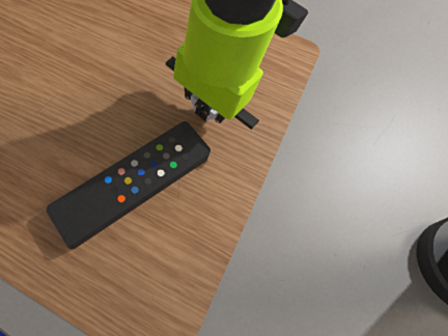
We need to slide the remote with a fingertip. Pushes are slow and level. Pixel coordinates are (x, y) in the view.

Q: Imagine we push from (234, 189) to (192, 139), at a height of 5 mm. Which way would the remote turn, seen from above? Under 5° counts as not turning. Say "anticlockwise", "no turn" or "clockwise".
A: anticlockwise
